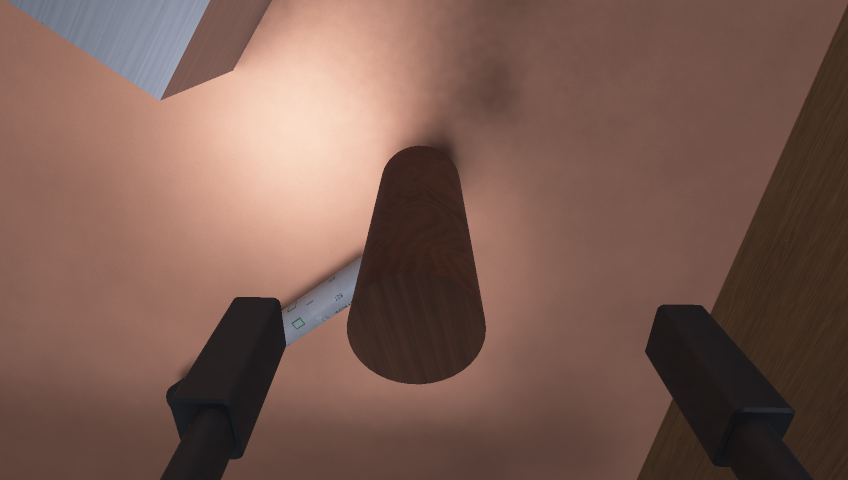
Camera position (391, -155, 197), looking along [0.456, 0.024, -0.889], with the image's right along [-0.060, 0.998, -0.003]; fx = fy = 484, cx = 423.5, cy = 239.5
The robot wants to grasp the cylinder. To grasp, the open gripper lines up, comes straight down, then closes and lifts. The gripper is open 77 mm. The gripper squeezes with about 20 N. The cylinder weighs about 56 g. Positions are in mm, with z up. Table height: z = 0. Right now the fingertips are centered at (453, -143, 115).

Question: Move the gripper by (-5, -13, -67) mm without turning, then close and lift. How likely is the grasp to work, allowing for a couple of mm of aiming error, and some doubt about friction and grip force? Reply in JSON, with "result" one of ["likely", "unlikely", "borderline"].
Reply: {"result": "borderline"}

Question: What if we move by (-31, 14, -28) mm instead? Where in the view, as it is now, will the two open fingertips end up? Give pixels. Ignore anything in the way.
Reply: (364, 143) and (694, 150)

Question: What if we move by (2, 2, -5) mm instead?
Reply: (300, 317) and (649, 323)
